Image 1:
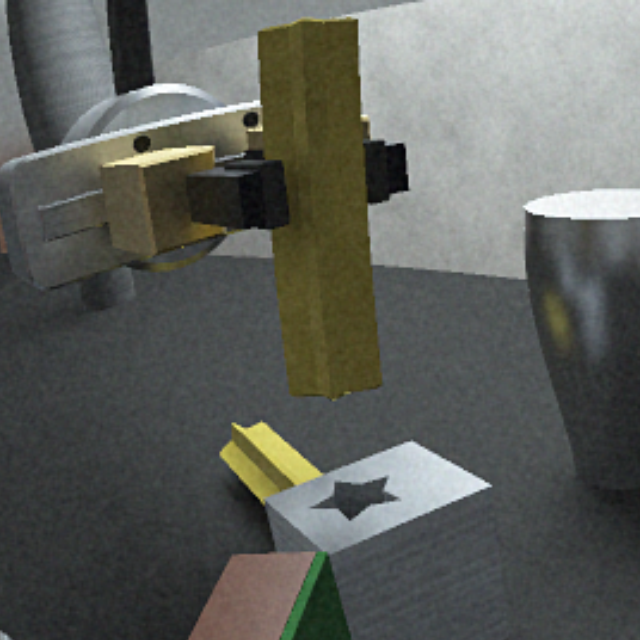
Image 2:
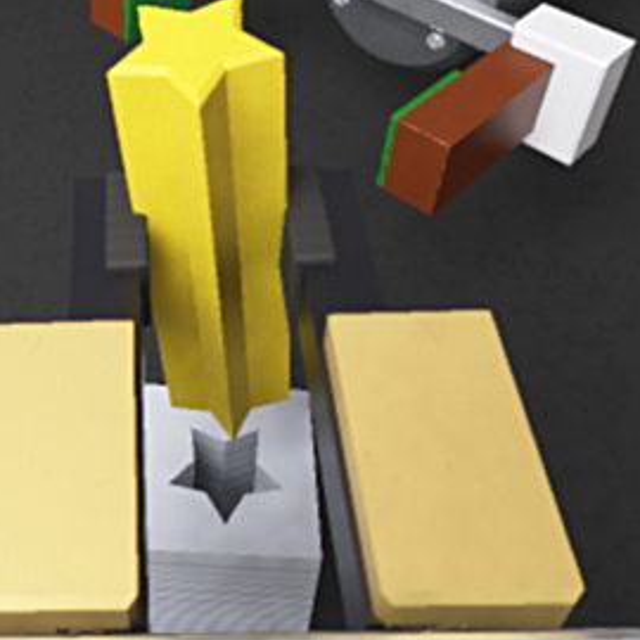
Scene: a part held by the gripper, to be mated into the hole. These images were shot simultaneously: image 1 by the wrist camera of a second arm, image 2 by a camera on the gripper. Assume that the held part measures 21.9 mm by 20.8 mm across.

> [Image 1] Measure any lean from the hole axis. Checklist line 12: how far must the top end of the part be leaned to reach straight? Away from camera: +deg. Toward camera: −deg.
-6°
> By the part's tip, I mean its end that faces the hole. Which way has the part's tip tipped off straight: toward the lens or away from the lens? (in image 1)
Toward the lens, by 6°.
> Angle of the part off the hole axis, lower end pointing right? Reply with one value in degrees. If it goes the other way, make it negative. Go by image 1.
-3
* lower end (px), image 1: (338, 389)
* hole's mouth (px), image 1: (356, 496)
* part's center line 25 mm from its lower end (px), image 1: (326, 284)
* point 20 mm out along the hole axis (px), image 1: (343, 422)
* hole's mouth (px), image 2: (225, 469)
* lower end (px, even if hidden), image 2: (228, 388)
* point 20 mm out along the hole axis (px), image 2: (227, 415)
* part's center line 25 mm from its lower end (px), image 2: (220, 312)
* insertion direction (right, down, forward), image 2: [0.07, 0.71, 0.70]
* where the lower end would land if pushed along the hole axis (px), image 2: (225, 468)
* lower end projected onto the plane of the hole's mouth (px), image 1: (357, 497)
